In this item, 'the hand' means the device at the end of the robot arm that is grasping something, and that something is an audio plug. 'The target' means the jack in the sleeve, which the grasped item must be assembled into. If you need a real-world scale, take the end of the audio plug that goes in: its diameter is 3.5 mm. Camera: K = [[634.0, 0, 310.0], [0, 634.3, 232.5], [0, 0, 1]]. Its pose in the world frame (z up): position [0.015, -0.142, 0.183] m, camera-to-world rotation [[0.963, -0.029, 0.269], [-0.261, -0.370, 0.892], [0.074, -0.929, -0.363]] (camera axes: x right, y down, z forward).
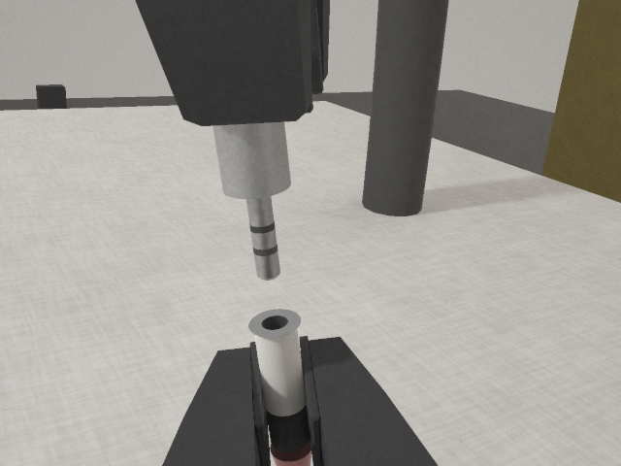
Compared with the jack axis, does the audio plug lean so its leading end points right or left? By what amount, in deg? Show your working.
Leading end at (269, 276)
20 mm back along its center line: (251, 144)
If it were straight, that would be at (251, 144)
The difference has a component of 0.0 px left
At about 7.5 px/mm, that's 0.0 / 7.5 = 0.0 mm
Its tail end leans asin(0.0 / 20) = 0° that way
=> 0°
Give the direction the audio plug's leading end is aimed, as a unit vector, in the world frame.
[0.17, 0.00, -0.99]
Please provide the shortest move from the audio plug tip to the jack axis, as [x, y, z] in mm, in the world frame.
[-0.1, -0.1, 0.0]
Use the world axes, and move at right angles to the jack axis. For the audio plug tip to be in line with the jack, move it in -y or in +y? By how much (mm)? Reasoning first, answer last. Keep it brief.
Move right ≈ -0.1 mm, along [0.98, -0.14, 0.17]
Move away from the camera ≈ -0.2 mm, along [0.14, 0.99, 0.02]
y: -0.1 × -0.14 + -0.2 × 0.99 = -0.2 mm
=> 0.2 mm -y
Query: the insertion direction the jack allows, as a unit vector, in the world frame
[0.17, 0.00, -0.99]
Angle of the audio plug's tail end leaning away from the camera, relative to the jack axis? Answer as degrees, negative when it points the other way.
0
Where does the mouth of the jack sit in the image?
(274, 322)
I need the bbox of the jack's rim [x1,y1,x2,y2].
[261, 315, 288, 330]
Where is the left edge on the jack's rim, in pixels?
(261, 324)
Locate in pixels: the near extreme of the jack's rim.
(275, 330)
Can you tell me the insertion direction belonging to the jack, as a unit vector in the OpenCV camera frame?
[0.09, 0.91, 0.40]
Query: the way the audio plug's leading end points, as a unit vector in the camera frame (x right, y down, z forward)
[0.09, 0.91, 0.40]
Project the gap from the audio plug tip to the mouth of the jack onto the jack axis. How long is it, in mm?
7.9 mm
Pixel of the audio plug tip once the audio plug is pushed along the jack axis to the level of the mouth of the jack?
(275, 322)
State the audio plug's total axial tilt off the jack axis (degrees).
0
